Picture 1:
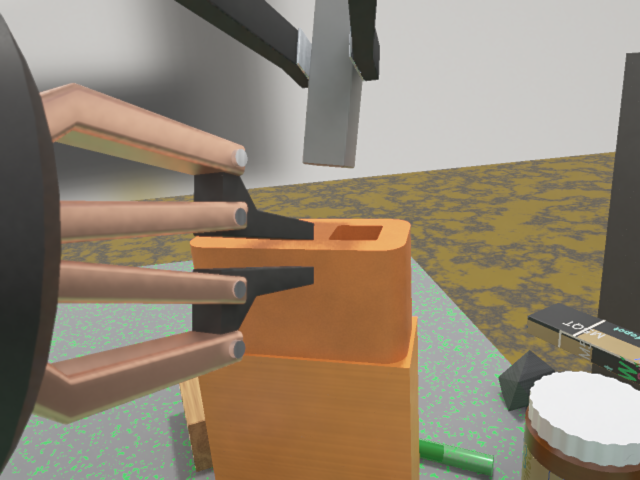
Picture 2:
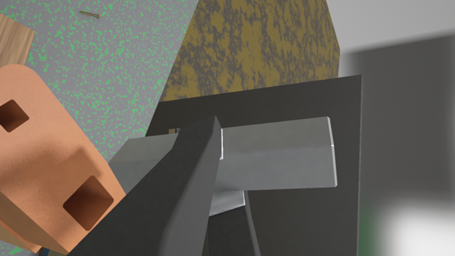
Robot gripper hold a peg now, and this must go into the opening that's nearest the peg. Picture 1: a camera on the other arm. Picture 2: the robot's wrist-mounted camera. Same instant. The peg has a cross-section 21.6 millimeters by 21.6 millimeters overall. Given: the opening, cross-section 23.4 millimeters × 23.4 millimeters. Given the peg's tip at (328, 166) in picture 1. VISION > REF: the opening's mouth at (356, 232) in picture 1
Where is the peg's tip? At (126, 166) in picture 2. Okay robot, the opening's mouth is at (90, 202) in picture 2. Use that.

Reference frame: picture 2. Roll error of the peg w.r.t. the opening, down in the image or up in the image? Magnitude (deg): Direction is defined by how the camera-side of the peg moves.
4.0° up

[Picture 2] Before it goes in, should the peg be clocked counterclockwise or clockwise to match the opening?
counterclockwise

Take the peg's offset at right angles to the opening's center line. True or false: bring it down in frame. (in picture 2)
True

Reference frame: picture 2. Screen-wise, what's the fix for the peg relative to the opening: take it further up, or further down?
Take it further down on the screen.

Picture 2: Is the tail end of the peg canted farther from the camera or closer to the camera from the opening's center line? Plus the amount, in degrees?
12.7° farther

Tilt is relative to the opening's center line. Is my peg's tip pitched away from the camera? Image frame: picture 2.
No.
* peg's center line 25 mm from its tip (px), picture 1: (333, 115)
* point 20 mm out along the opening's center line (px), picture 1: (354, 192)
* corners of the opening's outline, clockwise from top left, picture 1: (338, 225), (383, 225), (376, 240), (327, 240)
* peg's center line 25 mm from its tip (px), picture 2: (168, 163)
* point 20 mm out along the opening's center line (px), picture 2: (112, 206)
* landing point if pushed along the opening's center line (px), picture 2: (93, 165)
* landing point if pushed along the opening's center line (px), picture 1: (332, 223)

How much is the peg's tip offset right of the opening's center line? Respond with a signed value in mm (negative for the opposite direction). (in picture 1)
-12
